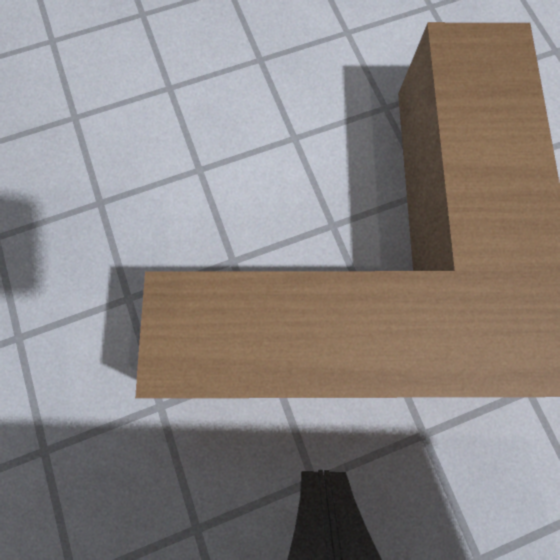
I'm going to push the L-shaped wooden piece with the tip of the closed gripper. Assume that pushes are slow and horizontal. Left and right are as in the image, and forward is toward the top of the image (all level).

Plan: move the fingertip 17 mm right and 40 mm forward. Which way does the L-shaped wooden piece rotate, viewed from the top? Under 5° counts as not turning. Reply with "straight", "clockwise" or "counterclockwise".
straight

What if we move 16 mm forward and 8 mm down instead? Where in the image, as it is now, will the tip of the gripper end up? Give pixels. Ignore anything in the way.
(316, 413)

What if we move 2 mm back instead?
(321, 505)

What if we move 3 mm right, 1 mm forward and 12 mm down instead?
(327, 480)
